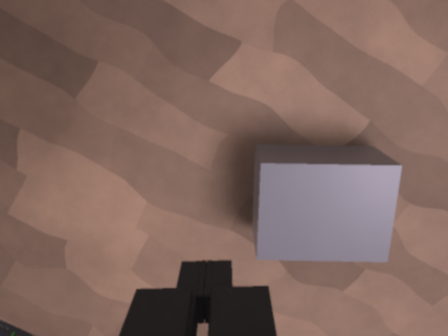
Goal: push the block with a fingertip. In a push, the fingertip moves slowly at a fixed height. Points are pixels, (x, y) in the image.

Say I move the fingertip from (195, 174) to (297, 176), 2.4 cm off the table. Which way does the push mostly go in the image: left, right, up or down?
right

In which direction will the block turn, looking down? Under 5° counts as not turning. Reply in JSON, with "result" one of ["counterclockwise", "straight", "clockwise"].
{"result": "clockwise"}
